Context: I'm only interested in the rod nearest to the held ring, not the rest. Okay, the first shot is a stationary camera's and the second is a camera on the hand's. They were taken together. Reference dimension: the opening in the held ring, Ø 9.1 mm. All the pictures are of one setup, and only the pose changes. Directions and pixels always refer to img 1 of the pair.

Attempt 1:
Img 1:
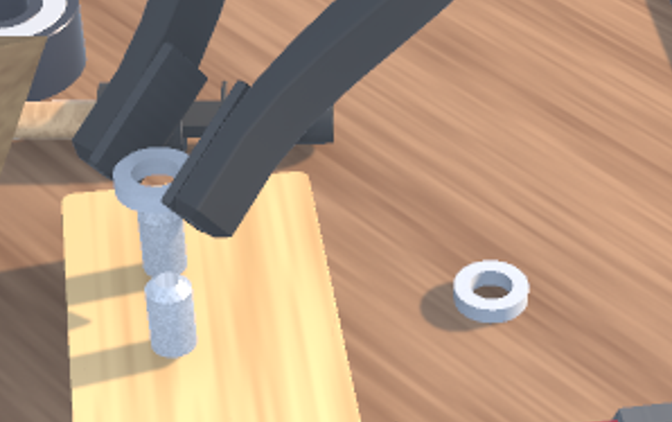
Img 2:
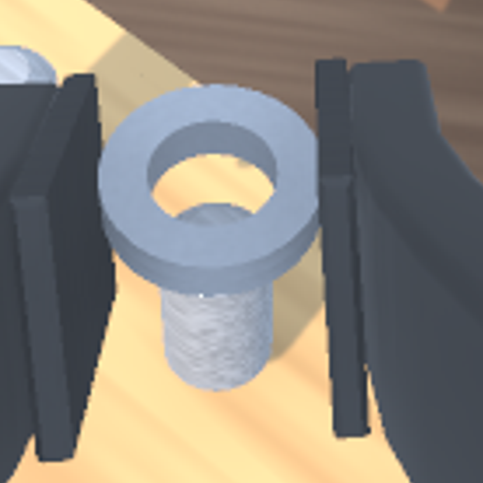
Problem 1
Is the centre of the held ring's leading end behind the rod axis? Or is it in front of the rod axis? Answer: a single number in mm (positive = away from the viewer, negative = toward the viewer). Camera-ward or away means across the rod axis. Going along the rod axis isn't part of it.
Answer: 0.0
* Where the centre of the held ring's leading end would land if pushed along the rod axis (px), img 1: (158, 203)

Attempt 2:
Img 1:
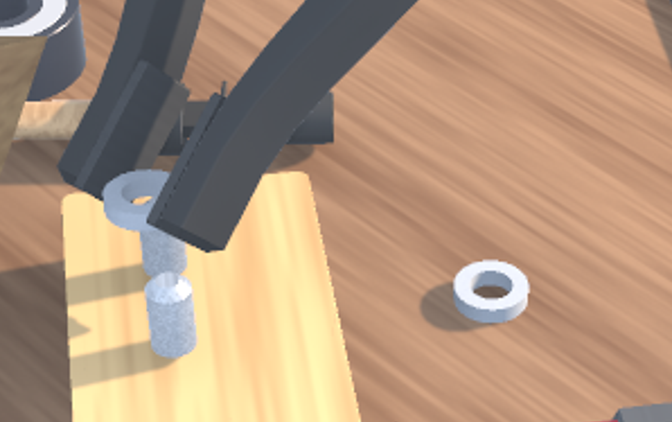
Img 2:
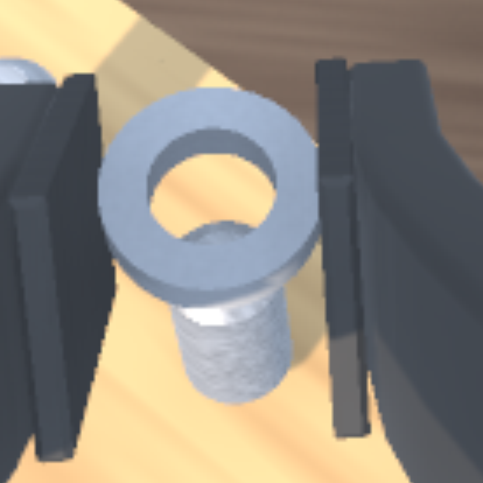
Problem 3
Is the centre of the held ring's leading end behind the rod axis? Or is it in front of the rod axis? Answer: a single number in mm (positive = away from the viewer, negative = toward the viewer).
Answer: -2.7
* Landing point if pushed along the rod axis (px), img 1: (147, 213)

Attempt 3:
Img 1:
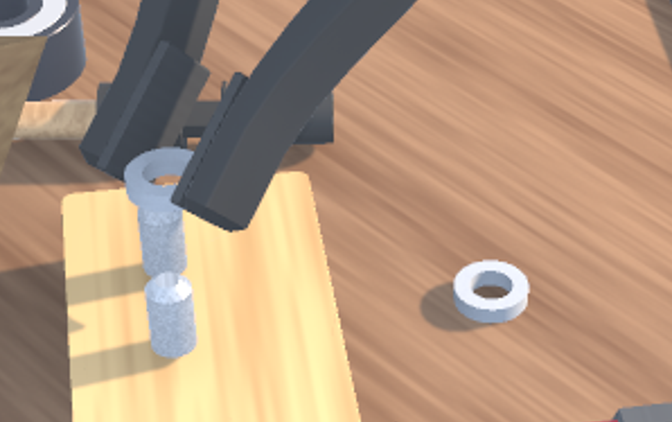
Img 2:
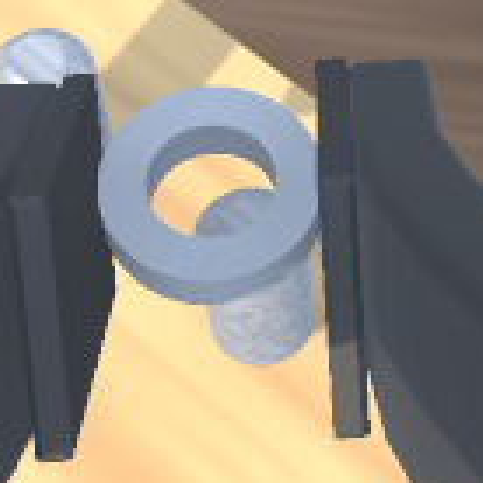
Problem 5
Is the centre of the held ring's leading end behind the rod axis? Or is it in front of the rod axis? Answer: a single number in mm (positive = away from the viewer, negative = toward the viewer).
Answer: -0.9
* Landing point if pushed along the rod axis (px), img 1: (170, 205)

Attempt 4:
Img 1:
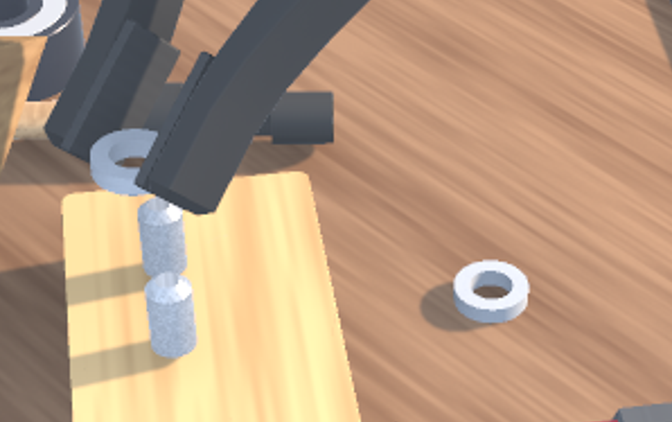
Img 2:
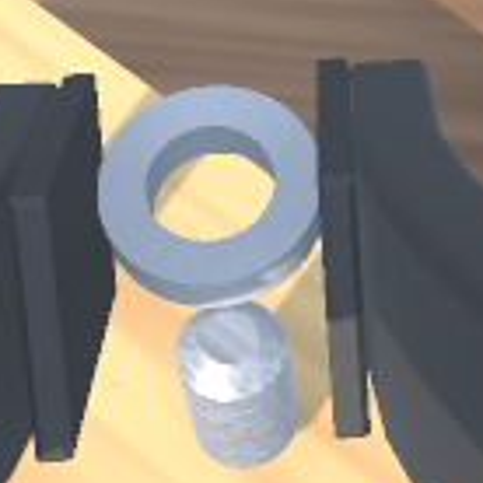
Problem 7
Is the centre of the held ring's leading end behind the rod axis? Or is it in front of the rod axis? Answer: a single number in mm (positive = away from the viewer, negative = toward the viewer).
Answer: -3.3
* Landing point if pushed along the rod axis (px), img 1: (139, 216)

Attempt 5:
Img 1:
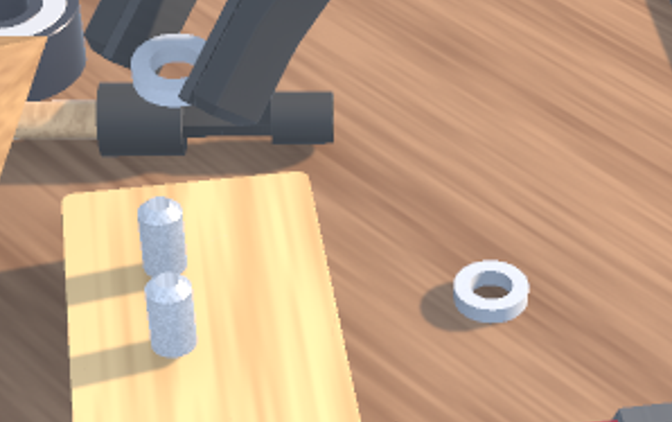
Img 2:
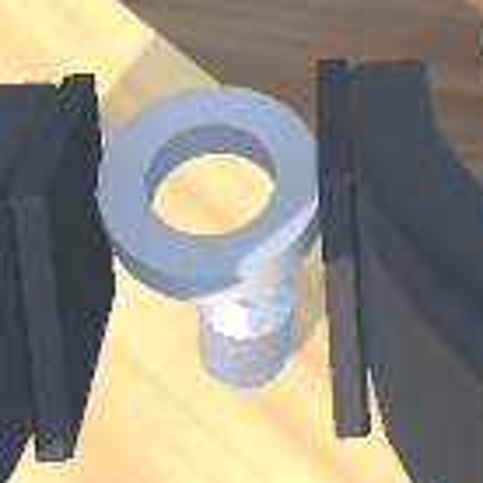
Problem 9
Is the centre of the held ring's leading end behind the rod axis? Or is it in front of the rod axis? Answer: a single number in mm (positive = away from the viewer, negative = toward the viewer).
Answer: 1.5
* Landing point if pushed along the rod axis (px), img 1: (187, 195)
